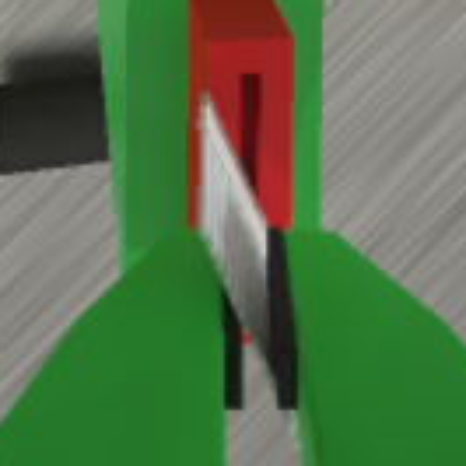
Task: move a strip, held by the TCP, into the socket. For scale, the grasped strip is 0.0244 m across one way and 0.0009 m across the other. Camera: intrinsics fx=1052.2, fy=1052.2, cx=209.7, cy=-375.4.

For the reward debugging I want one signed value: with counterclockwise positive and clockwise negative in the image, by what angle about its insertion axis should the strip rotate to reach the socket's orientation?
-25.4°
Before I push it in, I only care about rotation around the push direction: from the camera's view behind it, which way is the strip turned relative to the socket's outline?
Counterclockwise
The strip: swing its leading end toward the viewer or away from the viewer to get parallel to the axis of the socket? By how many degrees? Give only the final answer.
Toward, 9.7°
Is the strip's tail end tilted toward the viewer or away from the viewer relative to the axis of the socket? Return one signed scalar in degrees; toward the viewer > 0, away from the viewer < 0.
9.7
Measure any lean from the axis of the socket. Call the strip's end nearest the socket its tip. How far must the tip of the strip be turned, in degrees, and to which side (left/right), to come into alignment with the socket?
5.4 degrees, left
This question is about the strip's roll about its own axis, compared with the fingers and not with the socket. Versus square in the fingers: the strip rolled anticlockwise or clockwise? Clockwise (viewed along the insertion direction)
Anticlockwise
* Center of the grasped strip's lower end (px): [252, 201]
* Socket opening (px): [248, 192]
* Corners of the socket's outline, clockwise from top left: [241, 75], [259, 74], [256, 308], [237, 309]
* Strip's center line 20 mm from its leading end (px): [261, 304]
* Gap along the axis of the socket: 2.3 mm
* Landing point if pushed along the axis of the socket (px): [248, 189]
